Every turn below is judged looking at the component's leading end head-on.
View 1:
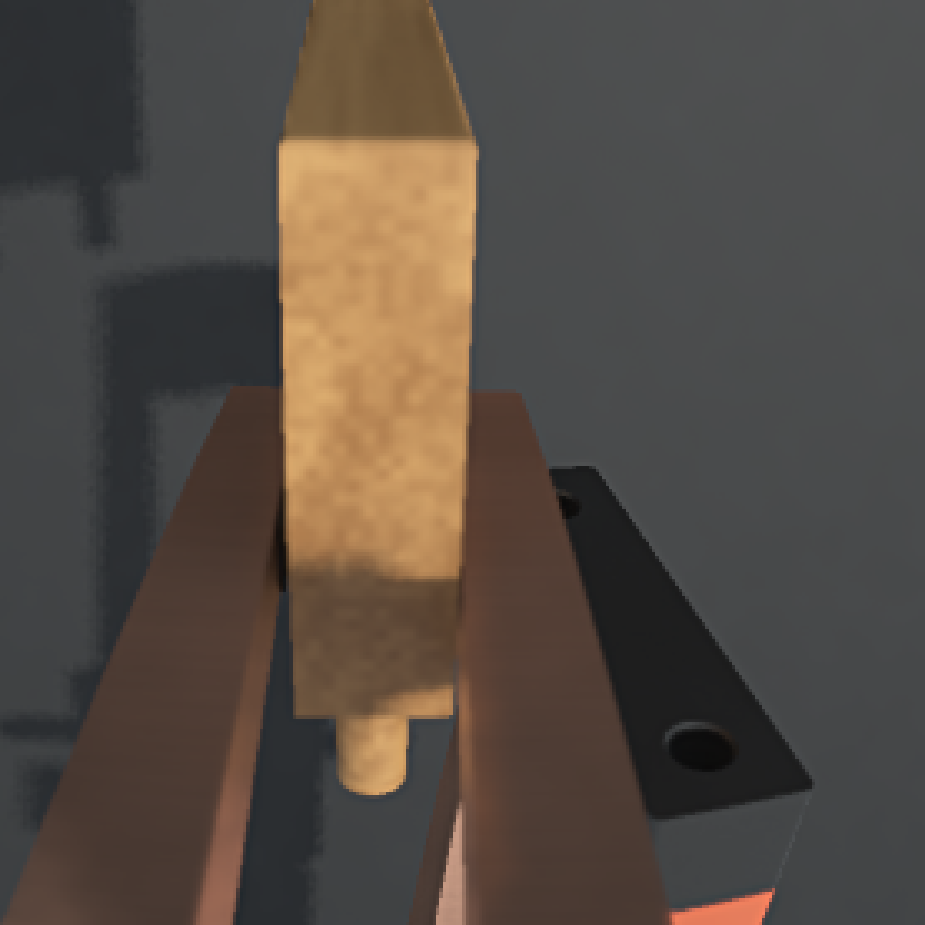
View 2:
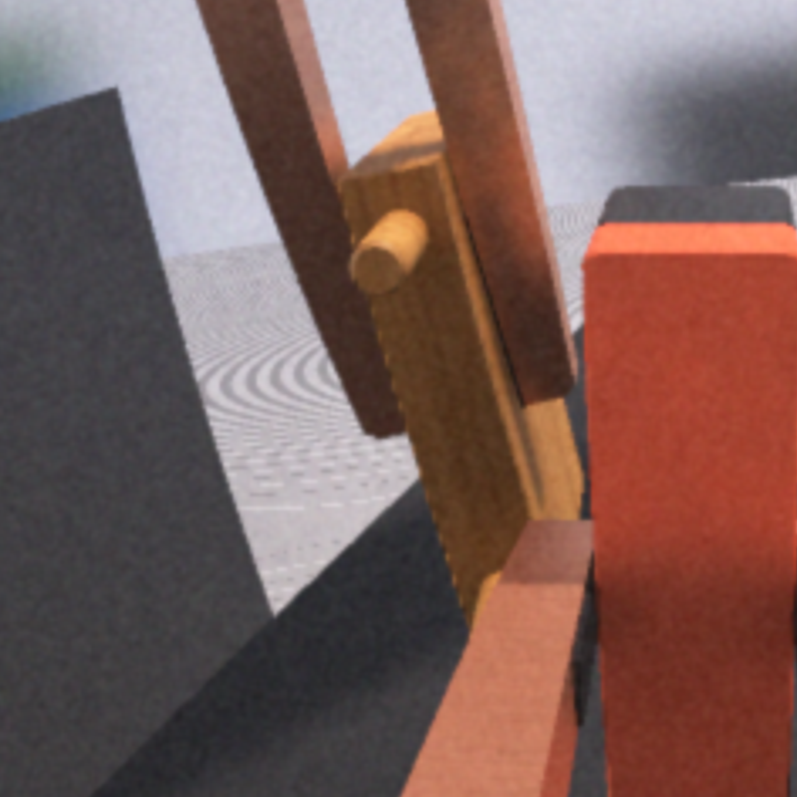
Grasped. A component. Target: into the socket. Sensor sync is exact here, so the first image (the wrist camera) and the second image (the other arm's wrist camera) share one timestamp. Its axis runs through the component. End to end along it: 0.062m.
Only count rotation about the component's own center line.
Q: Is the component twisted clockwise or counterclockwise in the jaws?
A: Clockwise
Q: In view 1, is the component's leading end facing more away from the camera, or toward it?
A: Away
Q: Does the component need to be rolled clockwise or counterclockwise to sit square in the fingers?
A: Counterclockwise
